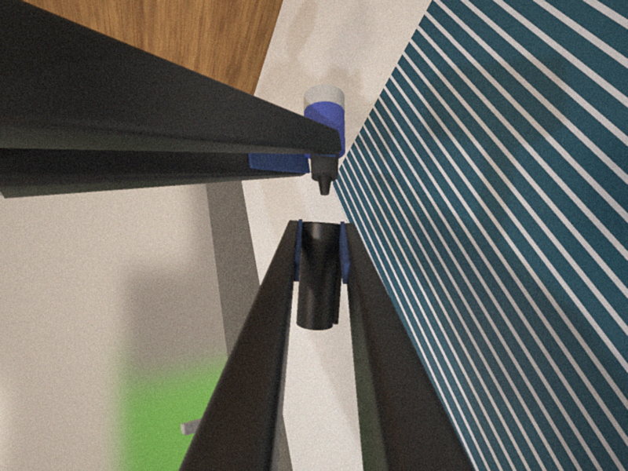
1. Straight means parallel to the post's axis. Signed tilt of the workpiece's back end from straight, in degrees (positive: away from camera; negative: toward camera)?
+16°
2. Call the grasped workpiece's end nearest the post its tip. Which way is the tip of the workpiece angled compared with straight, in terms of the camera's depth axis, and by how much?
Toward the camera, 16°
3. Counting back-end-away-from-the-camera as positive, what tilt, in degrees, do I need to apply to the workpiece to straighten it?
-16 degrees
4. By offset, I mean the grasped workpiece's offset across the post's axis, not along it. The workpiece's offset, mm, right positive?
-2 mm
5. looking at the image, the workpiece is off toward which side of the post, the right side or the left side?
the left side
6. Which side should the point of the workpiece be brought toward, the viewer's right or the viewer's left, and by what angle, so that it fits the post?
The viewer's left, 4°
